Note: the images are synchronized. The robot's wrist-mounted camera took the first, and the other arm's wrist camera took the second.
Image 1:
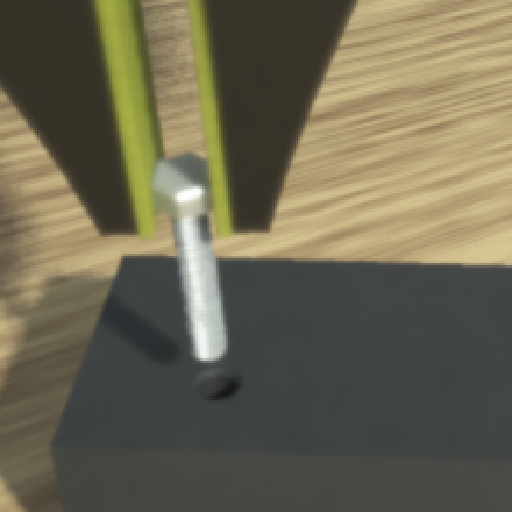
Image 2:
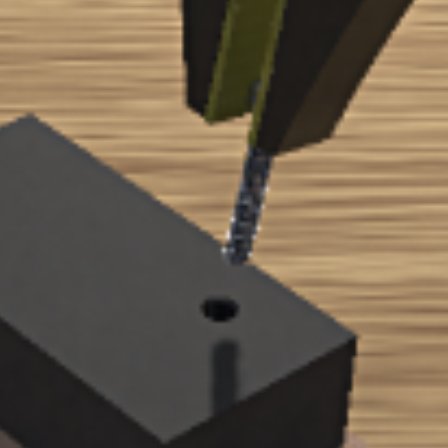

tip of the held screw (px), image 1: [209, 347]
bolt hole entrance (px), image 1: [217, 383]
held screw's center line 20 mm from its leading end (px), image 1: [183, 176]
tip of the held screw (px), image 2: [236, 259]
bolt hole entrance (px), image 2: [219, 309]
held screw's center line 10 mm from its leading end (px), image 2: [254, 176]
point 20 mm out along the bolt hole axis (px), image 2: [231, 155]
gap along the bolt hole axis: 6 mm
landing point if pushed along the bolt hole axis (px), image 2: [233, 301]
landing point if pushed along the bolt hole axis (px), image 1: [214, 399]

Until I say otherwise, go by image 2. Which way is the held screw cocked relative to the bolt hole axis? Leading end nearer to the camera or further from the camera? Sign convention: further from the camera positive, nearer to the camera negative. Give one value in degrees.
-9.0

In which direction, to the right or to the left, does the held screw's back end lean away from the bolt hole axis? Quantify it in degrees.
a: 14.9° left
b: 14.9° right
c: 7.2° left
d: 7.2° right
d

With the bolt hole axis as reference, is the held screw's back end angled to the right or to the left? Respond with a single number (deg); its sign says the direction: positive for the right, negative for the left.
7.2

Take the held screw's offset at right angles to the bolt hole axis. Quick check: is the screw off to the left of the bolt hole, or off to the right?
It's off to the right.

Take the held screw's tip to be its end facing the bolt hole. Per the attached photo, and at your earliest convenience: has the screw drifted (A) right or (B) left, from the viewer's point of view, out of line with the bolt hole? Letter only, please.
A

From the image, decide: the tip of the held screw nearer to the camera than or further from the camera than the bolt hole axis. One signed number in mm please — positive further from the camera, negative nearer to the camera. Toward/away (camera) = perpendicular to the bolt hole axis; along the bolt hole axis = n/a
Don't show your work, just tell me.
2
